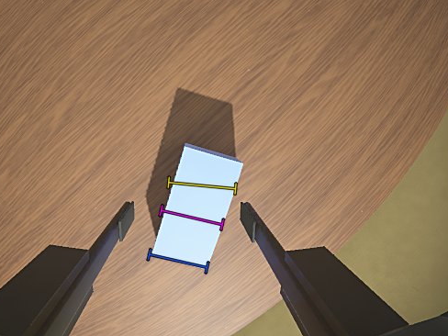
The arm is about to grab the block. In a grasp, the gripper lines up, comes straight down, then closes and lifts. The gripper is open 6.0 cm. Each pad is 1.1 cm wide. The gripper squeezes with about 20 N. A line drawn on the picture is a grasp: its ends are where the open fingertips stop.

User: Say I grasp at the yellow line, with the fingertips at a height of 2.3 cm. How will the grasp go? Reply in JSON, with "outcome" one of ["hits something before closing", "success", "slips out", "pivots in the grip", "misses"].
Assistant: {"outcome": "success"}
